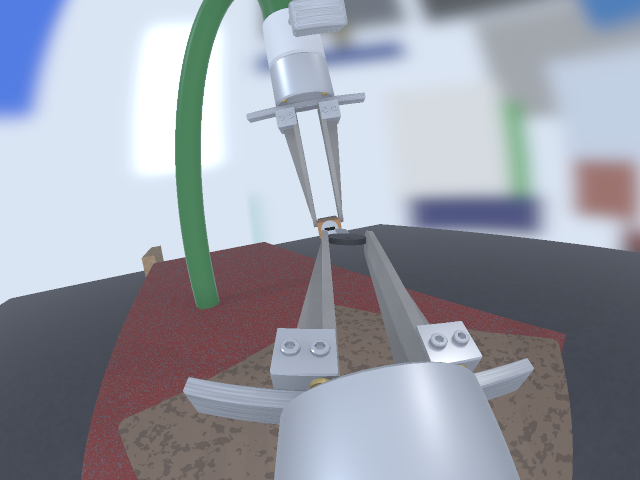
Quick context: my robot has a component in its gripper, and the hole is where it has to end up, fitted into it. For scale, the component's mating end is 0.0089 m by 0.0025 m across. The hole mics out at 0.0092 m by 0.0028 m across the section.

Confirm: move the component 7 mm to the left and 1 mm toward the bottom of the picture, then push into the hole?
No. Turn the component 12 degrees anticlockwise, as seen from its back end. Then make that move, and guide it straight in.
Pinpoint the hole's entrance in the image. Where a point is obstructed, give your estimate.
(329, 228)
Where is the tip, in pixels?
(339, 230)
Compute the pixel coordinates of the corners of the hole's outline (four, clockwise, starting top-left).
(324, 228), (334, 226), (335, 229), (325, 231)
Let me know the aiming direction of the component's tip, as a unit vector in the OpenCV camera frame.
[-0.02, -0.17, 0.99]
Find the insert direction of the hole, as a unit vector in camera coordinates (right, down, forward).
[-0.01, -0.16, 0.99]
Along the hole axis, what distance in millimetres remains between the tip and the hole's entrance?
Can't tell exactly from nearly end-on: about 3 to 25 mm. A look from the side would help.
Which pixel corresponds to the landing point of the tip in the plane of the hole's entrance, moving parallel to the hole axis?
(338, 227)
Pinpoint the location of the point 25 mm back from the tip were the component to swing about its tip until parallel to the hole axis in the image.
(342, 234)
